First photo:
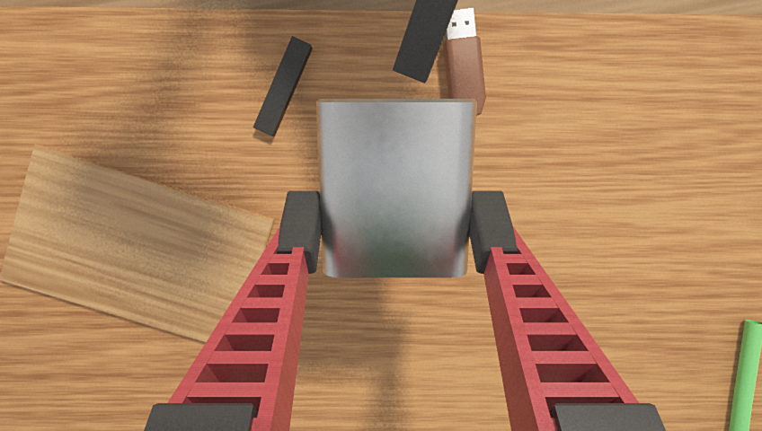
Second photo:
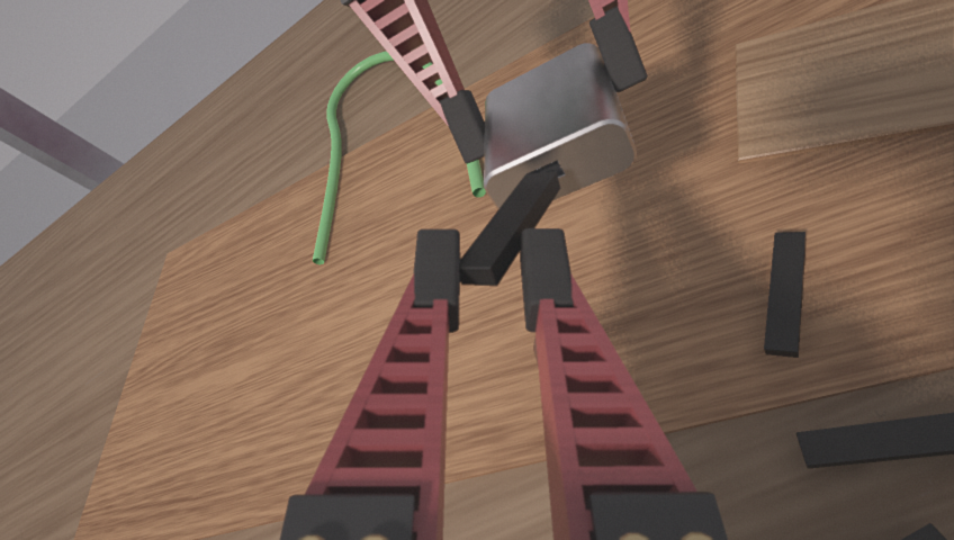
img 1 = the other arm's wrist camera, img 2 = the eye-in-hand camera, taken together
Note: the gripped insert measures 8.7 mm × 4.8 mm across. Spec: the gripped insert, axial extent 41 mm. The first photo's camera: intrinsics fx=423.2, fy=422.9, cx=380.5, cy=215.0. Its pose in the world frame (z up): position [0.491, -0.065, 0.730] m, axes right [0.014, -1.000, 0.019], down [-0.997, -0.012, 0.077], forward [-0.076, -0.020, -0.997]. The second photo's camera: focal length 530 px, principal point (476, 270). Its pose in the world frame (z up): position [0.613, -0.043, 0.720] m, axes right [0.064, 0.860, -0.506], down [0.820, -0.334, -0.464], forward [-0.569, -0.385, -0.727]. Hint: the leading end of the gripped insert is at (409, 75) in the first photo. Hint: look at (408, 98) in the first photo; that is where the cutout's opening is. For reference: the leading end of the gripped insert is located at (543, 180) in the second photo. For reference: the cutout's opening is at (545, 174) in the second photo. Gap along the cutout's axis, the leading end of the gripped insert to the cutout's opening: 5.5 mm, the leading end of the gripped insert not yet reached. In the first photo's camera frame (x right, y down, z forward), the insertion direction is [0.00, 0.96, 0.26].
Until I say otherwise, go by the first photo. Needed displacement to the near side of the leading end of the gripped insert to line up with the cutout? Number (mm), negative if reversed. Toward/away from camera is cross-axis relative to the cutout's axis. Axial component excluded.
-2

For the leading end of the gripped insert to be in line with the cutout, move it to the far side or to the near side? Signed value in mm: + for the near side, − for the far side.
-2

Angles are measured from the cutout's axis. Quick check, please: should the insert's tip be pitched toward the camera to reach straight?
Yes

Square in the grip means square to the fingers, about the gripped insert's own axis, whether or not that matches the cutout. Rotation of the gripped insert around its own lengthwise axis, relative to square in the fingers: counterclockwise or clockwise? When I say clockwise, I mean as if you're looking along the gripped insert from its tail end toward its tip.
Counterclockwise

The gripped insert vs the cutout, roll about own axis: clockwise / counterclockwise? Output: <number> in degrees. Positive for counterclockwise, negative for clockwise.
-10

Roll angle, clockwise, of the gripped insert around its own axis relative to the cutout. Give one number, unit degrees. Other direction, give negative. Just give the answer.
10

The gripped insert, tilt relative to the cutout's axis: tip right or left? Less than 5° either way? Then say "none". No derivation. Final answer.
Left

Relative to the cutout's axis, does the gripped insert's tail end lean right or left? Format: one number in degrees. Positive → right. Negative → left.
20

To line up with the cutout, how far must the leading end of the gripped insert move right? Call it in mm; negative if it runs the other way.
0
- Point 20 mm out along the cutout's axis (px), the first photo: (410, 13)
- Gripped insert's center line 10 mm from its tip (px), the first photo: (425, 34)
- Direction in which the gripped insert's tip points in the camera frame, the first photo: [-0.32, 0.81, 0.49]
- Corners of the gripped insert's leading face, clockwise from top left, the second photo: (525, 173), (557, 171), (561, 188), (530, 190)
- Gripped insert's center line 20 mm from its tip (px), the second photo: (513, 222)
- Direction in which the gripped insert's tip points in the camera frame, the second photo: [0.42, -0.59, 0.68]
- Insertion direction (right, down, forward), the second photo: [0.02, -0.71, 0.70]
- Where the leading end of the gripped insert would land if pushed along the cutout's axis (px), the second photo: (541, 168)
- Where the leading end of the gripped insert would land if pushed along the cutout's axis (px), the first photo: (409, 98)
